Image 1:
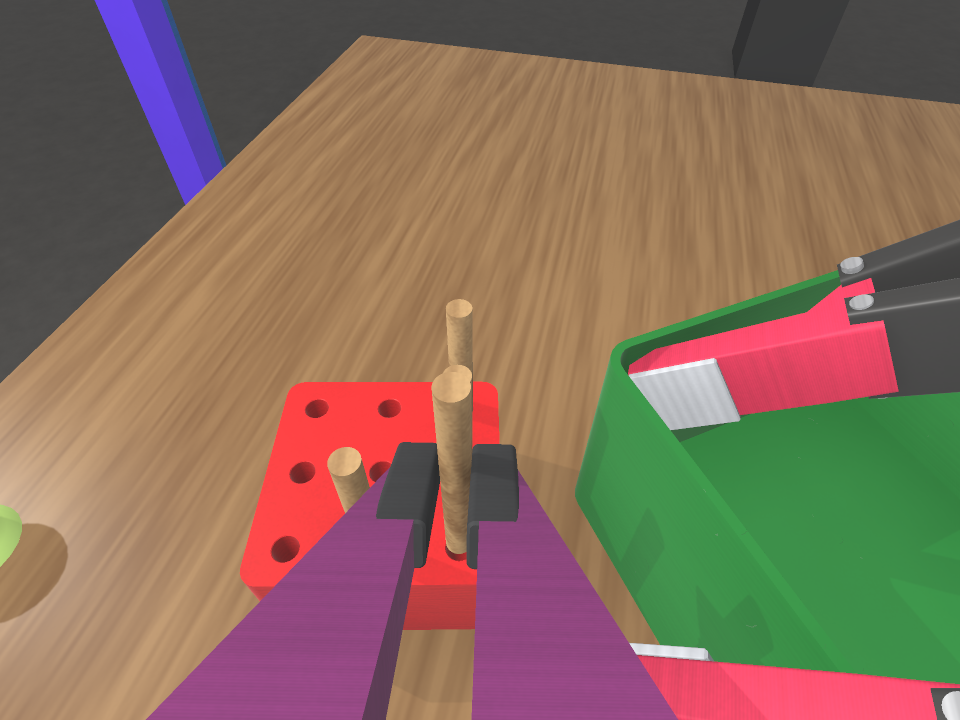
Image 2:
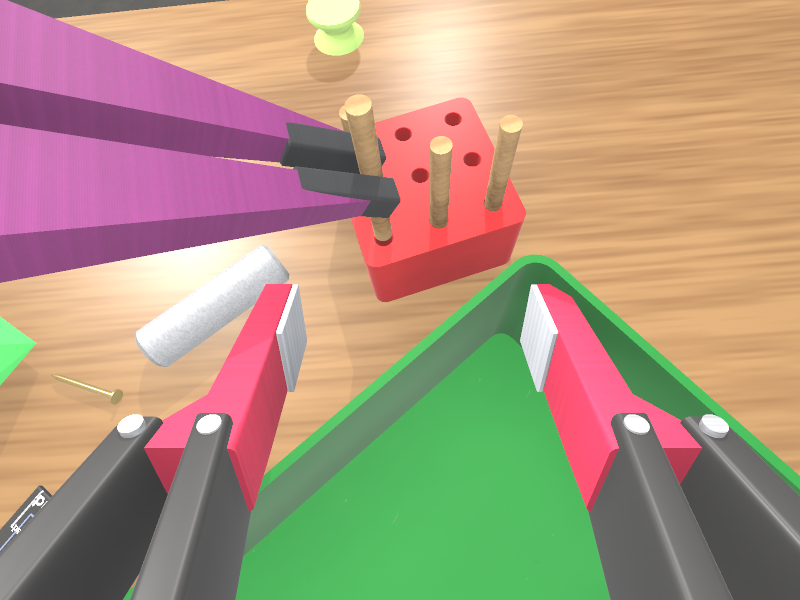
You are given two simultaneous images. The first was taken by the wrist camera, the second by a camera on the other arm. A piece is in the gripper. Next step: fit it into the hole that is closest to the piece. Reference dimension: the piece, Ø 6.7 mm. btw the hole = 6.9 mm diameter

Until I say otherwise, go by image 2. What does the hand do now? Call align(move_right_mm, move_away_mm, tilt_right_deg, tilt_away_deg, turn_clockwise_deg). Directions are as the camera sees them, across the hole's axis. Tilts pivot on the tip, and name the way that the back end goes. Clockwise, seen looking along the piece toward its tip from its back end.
align(-0.1, 0.0, 0, 0, 0)
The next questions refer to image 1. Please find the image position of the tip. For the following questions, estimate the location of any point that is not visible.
(459, 540)
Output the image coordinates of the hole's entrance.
(459, 547)
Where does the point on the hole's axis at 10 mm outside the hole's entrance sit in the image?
(458, 530)
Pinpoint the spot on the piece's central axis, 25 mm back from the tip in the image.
(456, 492)
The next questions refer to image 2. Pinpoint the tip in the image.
(383, 233)
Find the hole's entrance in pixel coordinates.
(383, 237)
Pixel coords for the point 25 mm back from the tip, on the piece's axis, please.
(375, 193)
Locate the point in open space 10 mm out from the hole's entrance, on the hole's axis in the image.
(381, 223)
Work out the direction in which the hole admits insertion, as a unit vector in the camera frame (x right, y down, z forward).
[0.06, 0.36, 0.93]
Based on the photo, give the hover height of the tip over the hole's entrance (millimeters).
3.4 mm
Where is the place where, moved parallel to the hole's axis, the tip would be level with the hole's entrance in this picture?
(384, 237)
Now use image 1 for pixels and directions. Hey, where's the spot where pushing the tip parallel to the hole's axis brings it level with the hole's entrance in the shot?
(459, 546)
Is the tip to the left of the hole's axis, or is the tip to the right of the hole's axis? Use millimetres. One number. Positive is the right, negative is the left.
0.0
